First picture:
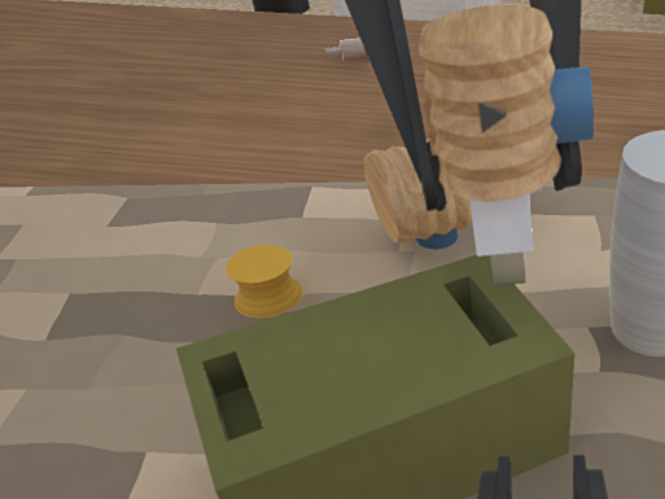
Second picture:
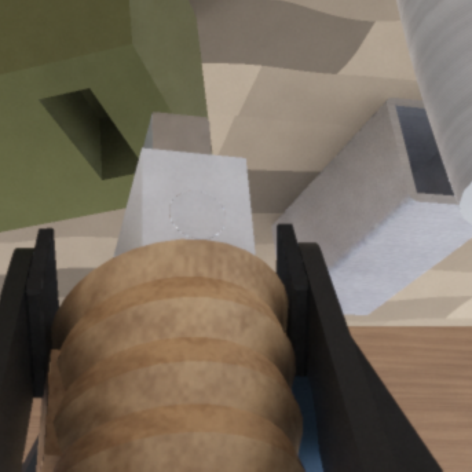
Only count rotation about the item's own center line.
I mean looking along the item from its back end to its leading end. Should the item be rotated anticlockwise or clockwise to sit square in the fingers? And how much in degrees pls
11 degrees anticlockwise
